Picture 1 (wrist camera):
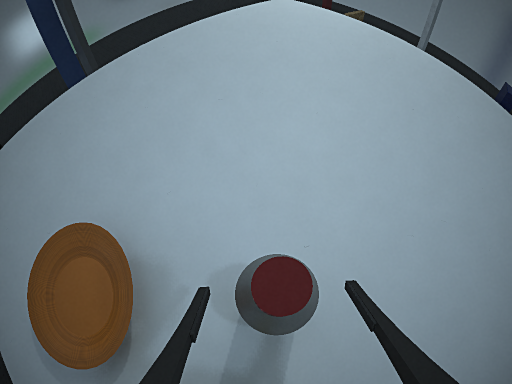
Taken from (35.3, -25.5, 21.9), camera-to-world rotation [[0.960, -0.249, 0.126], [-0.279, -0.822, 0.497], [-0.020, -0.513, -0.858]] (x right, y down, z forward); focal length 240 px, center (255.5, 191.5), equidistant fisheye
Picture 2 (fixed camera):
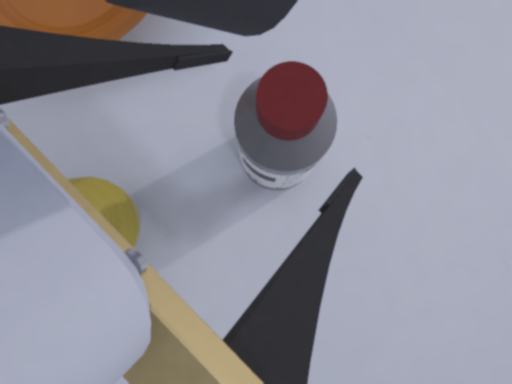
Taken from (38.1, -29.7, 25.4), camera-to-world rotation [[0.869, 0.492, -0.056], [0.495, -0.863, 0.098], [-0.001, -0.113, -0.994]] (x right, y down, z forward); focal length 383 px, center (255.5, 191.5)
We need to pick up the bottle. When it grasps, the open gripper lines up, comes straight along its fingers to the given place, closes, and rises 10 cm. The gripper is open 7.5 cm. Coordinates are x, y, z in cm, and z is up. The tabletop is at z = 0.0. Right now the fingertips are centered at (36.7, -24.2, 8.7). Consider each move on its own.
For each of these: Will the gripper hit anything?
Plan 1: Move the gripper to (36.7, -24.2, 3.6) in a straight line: No.
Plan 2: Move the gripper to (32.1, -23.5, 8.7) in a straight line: Yes.
